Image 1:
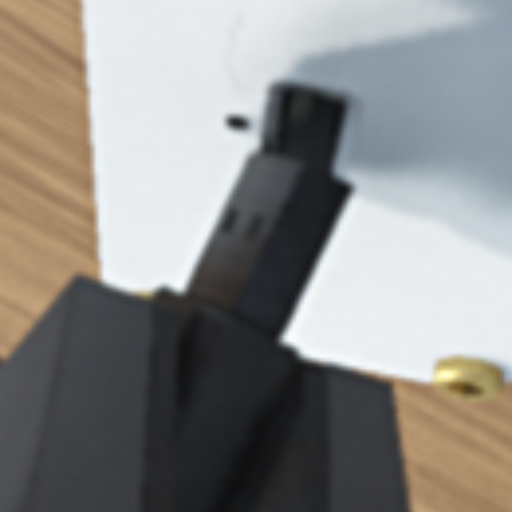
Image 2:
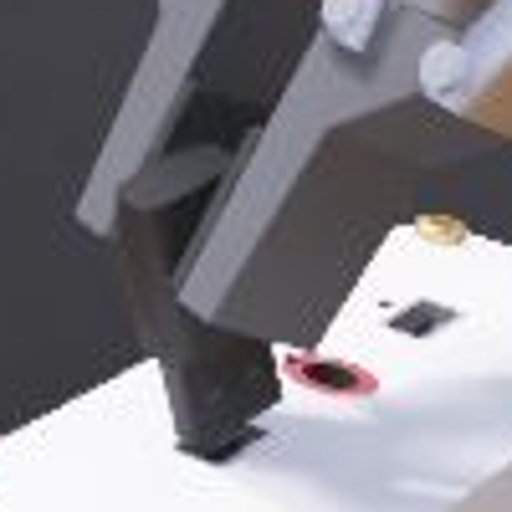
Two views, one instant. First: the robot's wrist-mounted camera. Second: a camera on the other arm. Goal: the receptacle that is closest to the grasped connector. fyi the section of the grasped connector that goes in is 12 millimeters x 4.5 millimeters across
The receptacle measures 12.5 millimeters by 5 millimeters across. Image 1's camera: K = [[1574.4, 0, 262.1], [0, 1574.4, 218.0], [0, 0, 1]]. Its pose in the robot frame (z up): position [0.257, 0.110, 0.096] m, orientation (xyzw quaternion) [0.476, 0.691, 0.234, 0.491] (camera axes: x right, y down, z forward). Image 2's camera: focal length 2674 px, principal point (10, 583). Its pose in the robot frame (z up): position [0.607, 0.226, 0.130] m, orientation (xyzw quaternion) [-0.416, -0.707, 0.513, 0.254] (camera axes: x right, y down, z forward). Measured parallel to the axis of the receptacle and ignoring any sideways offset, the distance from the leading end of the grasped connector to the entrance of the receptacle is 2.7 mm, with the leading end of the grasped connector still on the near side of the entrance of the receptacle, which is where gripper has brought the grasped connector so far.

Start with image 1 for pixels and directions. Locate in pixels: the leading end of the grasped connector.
(301, 166)
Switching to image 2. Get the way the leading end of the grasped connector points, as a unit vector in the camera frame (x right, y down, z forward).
[0.23, 0.76, 0.61]
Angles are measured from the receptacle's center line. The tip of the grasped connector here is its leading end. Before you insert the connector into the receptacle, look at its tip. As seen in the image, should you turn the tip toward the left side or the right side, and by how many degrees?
The left side, 21 degrees
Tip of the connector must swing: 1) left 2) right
1
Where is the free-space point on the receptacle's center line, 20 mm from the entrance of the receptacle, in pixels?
(263, 272)
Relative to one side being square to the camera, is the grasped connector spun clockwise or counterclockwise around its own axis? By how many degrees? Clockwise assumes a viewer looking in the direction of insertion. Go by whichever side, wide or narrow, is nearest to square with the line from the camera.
29° counterclockwise
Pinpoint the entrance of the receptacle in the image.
(225, 440)
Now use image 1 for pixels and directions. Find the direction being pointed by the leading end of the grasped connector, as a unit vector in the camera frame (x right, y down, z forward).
[0.43, -0.90, 0.07]
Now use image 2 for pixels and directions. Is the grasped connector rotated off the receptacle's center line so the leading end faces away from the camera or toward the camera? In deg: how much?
15° away
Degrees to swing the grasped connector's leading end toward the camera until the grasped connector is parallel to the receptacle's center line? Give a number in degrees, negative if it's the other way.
15
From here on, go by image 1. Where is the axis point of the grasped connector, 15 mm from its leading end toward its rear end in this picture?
(212, 352)
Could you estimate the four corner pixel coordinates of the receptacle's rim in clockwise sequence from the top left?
(281, 86), (350, 100), (332, 180), (269, 167)
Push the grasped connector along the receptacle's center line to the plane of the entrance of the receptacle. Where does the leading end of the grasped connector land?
(307, 135)
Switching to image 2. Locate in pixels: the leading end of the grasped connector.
(230, 418)
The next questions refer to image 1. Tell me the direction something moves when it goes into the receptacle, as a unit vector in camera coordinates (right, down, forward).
[0.19, -0.88, 0.43]
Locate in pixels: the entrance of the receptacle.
(307, 135)
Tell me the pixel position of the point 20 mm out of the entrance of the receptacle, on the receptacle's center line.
(254, 385)
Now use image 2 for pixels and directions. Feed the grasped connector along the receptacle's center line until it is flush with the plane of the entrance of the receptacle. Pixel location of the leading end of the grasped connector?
(225, 440)
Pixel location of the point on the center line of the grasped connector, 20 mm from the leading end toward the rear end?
(195, 266)
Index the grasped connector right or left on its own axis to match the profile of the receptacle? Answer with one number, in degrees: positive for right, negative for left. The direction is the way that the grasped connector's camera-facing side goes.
25
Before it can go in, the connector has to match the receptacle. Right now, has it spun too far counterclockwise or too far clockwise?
clockwise
